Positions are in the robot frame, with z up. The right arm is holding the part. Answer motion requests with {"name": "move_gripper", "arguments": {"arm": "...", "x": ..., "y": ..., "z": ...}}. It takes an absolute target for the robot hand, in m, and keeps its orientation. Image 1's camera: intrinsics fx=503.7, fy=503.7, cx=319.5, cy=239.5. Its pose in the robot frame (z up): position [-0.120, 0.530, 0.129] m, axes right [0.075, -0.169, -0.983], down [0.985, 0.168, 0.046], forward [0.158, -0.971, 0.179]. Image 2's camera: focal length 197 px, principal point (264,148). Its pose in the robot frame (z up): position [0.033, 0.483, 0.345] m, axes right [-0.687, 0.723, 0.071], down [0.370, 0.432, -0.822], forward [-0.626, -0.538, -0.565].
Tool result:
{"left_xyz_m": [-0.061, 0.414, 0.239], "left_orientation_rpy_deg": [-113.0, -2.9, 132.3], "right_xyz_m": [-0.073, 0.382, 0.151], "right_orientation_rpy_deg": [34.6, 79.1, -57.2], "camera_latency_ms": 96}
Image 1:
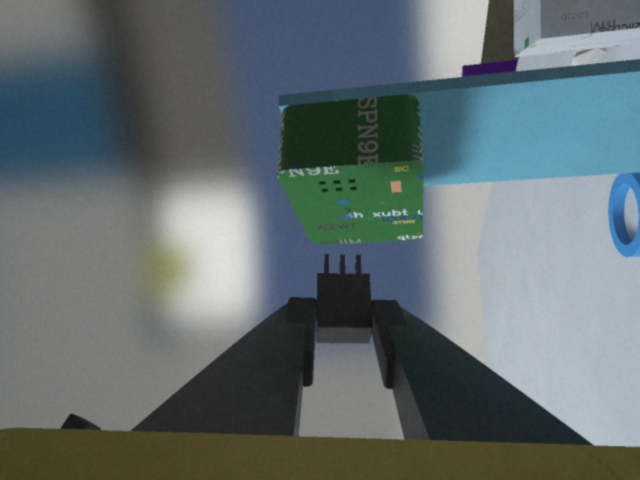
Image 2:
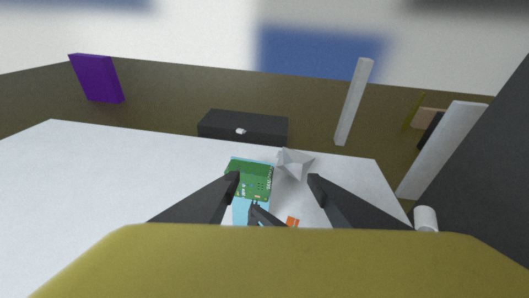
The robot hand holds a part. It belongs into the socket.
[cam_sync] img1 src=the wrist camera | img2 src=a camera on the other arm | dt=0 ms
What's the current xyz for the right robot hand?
[-0.073, 0.382, 0.151]

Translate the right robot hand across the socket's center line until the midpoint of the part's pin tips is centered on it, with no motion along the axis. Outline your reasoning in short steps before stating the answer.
Now at [-0.073, 0.382, 0.151]
Move by [-0.002, 0.002, 0.001]
x: -0.073 - 0.002 = -0.075
y: 0.382 + 0.002 = 0.384
z: 0.151 + 0.001 = 0.152
Answer: {"name": "move_gripper", "arguments": {"arm": "right", "x": -0.075, "y": 0.384, "z": 0.152}}

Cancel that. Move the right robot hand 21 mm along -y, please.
{"name": "move_gripper", "arguments": {"arm": "right", "x": -0.073, "y": 0.361, "z": 0.151}}
